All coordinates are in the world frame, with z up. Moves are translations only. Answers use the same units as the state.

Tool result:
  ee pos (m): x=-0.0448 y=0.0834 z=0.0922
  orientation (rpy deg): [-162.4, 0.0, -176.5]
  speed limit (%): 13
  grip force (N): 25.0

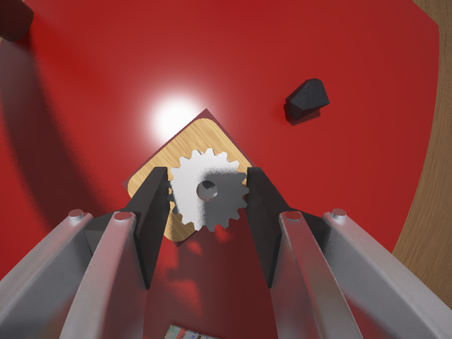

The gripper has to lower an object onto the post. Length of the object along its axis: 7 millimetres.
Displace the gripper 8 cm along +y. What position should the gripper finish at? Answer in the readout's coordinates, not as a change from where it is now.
x=-0.0448 y=0.1634 z=0.0922
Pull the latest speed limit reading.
13%
